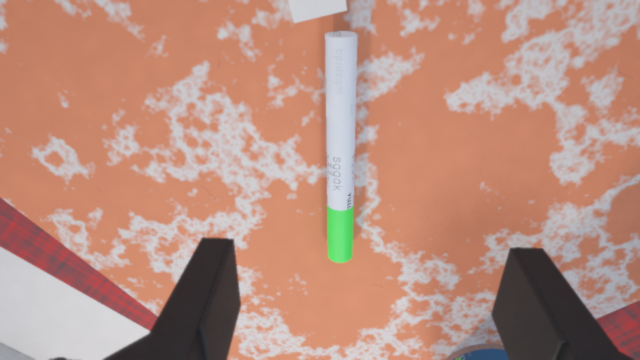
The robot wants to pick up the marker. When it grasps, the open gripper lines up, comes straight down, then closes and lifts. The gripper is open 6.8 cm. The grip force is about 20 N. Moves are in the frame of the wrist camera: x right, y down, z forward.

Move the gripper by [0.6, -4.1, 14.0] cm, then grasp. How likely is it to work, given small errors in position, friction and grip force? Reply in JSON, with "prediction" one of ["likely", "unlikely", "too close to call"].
{"prediction": "likely"}

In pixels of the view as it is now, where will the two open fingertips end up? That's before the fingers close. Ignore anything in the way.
[293, 151] and [410, 154]

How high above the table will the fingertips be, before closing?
0.5 cm

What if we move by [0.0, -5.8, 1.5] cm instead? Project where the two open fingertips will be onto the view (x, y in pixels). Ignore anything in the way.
[247, 67] and [478, 72]

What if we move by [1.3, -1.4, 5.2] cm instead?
[296, 206] and [476, 212]

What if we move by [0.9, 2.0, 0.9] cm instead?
[277, 336] and [520, 346]

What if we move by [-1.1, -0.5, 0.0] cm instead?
[197, 253] and [458, 261]
